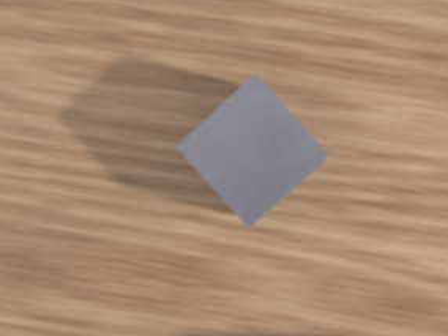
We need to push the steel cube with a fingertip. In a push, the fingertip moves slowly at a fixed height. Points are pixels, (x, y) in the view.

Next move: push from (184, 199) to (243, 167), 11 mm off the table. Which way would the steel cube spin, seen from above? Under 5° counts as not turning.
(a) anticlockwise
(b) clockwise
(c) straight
c
